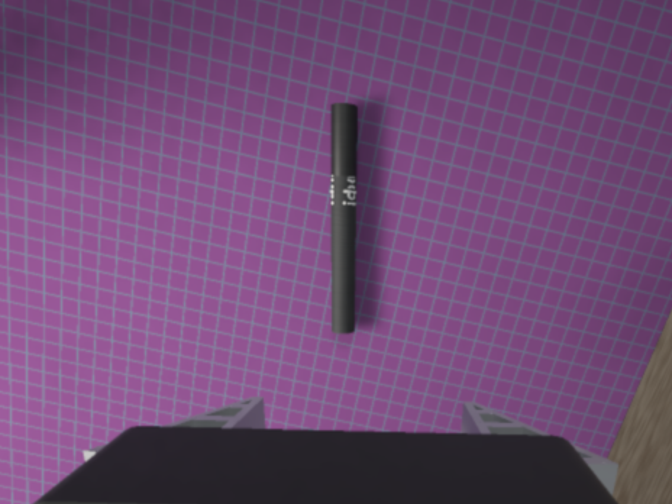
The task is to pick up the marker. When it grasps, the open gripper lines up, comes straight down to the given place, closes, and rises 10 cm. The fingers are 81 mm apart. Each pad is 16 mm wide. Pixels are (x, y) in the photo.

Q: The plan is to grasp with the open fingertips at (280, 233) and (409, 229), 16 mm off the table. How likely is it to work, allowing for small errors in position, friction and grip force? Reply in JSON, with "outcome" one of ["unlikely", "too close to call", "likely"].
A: {"outcome": "unlikely"}
